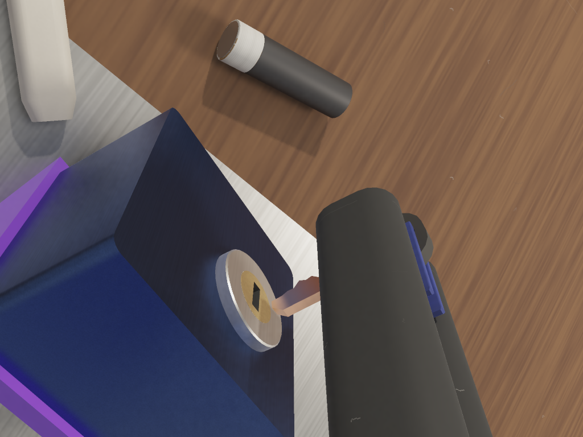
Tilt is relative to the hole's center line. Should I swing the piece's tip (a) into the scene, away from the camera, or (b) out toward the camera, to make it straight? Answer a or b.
a
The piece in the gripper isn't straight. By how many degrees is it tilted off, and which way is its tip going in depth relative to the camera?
4.0°, tip toward the camera
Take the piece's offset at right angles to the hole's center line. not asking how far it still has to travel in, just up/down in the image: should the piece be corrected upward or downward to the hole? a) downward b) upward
b
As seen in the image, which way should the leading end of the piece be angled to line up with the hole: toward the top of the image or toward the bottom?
top
